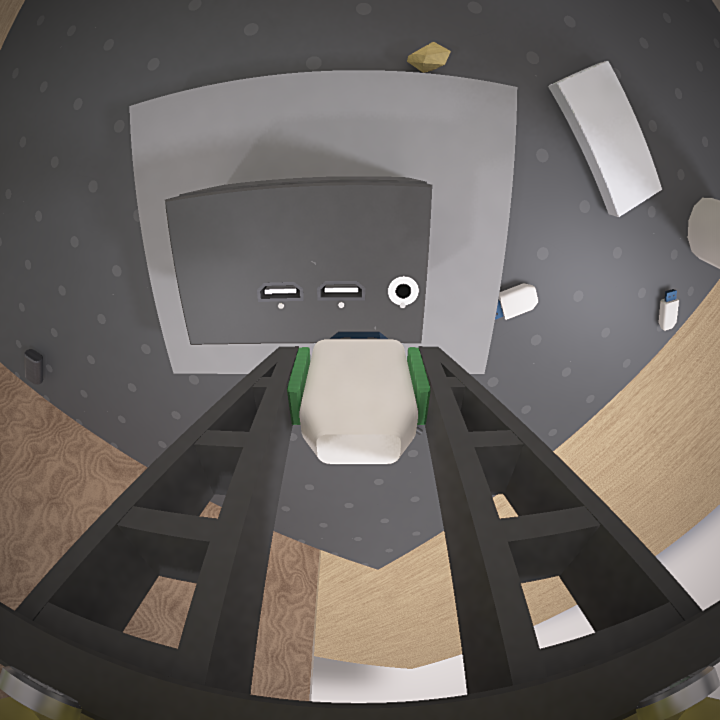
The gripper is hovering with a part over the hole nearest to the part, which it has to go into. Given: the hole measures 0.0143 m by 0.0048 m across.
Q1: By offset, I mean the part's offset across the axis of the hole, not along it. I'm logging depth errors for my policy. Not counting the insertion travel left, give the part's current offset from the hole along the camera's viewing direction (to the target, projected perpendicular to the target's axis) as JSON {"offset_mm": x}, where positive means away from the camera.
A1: {"offset_mm": -2.1}
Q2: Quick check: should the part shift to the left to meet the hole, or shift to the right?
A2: It should shift to the left.
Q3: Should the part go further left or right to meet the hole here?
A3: left
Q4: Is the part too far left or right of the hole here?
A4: right
